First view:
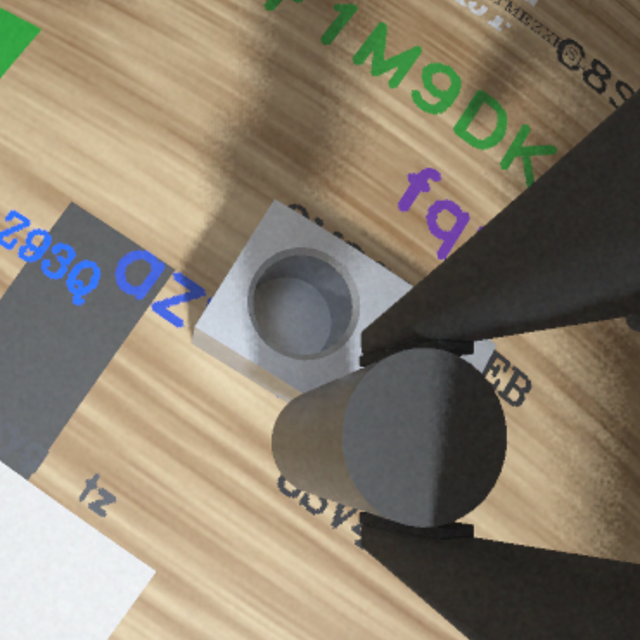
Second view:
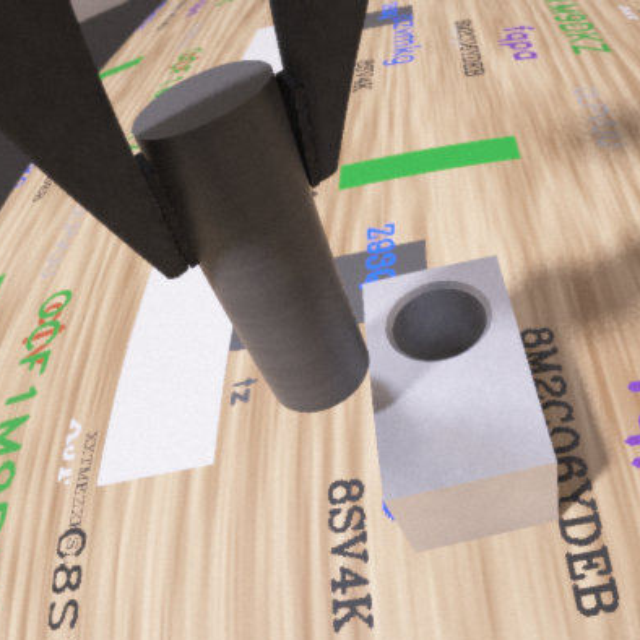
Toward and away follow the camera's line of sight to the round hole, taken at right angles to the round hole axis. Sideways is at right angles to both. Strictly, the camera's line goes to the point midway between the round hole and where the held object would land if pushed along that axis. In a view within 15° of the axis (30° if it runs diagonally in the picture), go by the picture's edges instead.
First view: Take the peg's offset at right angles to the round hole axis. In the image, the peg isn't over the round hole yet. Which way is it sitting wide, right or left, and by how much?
Right, 1.9 mm

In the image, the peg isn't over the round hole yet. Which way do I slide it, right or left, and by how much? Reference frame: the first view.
Left, 1.9 mm

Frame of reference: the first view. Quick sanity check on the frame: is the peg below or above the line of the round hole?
Below

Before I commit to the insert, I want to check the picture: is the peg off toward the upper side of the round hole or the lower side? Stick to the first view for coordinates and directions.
It's off toward the lower side in the picture.
